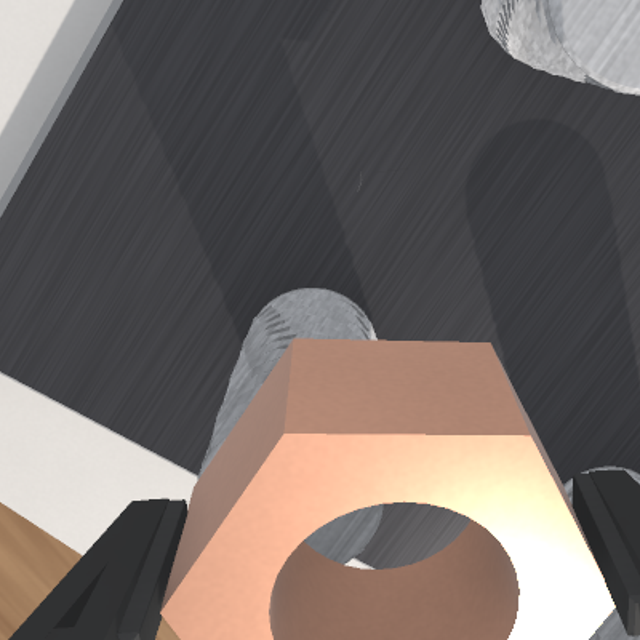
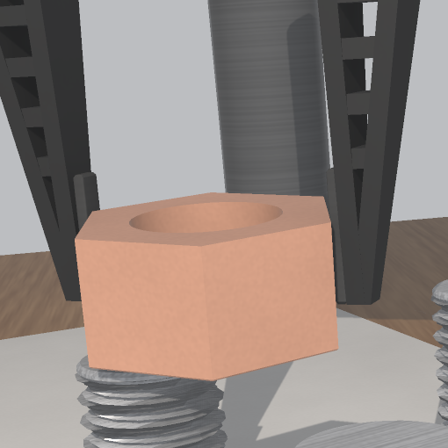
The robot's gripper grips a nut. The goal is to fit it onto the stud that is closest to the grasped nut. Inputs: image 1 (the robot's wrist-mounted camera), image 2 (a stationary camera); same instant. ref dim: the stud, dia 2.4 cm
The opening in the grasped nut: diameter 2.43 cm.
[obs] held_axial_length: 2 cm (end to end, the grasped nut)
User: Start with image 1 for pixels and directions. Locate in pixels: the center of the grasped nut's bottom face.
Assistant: (383, 485)

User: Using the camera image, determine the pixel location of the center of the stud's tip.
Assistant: (290, 503)

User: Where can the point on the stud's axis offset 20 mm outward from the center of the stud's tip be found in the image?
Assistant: (274, 616)

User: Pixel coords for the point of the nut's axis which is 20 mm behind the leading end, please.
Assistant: (396, 606)

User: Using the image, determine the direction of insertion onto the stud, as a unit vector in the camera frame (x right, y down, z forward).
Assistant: [-0.07, -0.28, 0.96]

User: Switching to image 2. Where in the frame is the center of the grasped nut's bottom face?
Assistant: (217, 339)

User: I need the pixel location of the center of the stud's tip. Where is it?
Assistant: (147, 355)

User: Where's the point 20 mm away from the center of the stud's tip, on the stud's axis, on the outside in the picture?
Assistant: (134, 235)

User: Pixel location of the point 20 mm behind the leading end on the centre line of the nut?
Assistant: (206, 219)

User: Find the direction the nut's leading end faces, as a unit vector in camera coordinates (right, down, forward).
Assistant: [0.05, 0.96, 0.27]

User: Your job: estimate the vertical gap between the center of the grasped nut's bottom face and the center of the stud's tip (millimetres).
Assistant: 2.2 mm

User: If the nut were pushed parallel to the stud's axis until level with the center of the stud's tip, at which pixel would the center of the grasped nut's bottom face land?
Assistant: (218, 352)

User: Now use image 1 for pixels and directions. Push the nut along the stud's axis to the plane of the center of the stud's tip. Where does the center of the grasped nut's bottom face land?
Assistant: (383, 476)

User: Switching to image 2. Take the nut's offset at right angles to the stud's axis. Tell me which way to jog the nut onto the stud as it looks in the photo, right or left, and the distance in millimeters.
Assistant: Left, 11.5 millimeters

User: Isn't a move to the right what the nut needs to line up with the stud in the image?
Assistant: No

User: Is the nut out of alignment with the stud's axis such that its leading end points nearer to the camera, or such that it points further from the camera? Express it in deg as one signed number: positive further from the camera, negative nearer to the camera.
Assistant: +3.2

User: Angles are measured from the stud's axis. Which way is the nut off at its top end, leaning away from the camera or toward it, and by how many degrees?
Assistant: Toward the camera, 3.2°

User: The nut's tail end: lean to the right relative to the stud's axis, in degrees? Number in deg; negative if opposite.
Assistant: +0.2

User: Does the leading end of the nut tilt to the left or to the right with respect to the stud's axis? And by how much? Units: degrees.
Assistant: Left, 0.2°

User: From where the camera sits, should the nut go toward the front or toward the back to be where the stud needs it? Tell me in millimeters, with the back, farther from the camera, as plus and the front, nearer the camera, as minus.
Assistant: +3.0 mm

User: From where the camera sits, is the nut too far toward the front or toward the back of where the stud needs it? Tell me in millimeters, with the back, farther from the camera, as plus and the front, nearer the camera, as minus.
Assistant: -3.0 mm

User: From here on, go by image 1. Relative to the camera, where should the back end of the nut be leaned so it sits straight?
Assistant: Toward the camera
